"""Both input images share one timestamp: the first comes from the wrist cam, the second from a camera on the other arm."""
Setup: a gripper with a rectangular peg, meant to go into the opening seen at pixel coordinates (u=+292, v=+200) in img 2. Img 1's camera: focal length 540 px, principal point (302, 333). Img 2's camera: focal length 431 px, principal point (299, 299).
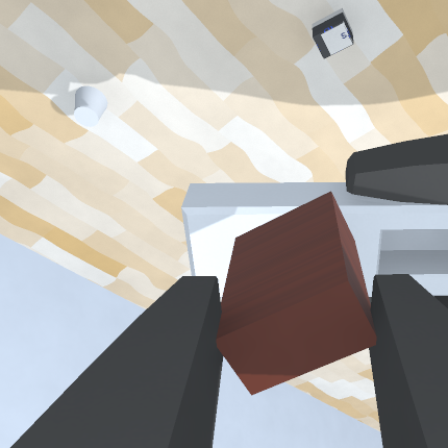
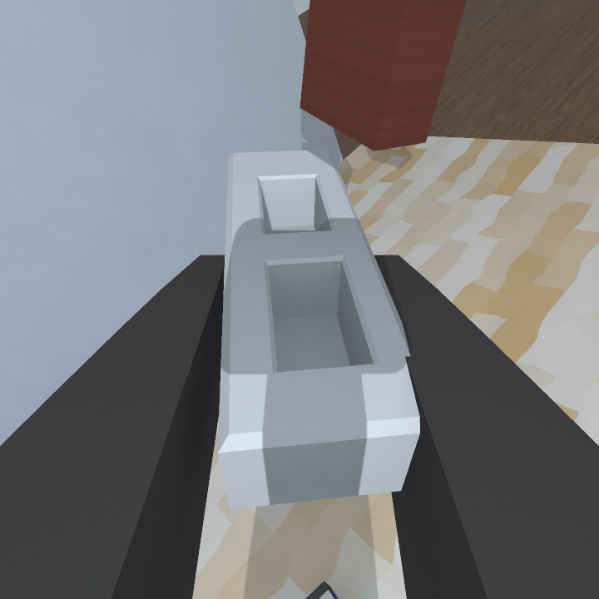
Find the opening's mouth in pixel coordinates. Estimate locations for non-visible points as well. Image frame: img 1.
(297, 255)
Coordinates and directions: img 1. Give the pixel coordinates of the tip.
(295, 238)
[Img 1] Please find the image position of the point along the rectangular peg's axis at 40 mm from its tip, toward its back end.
(296, 317)
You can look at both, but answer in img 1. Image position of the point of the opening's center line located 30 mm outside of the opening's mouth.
(297, 312)
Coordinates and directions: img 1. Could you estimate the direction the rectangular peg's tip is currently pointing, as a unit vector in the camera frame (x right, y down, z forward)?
[-0.02, -0.54, 0.84]
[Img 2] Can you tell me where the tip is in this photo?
(359, 124)
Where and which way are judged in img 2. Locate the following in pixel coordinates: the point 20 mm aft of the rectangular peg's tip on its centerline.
(378, 21)
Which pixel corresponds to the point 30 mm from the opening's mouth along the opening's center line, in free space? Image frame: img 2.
(292, 69)
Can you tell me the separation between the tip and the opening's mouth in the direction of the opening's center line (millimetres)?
18.2 mm
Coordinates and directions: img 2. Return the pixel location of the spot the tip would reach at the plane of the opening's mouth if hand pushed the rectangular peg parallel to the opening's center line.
(352, 197)
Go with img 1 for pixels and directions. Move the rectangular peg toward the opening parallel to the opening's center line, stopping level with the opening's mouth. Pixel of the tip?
(295, 208)
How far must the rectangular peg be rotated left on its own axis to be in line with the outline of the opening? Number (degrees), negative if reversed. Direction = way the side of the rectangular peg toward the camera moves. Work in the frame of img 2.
26.3
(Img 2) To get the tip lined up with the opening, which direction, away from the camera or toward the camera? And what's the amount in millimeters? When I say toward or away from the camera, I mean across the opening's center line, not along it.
toward, 3.1 mm
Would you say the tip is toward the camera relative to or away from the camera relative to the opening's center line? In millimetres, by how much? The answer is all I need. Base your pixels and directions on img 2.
away, 3.1 mm
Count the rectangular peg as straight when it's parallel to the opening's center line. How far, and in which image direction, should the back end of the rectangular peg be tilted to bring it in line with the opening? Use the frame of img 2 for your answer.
5.2° to the left
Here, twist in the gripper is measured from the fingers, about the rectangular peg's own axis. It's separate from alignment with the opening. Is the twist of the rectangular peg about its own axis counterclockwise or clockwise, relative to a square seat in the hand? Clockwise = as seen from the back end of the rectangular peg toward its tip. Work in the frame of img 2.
counterclockwise
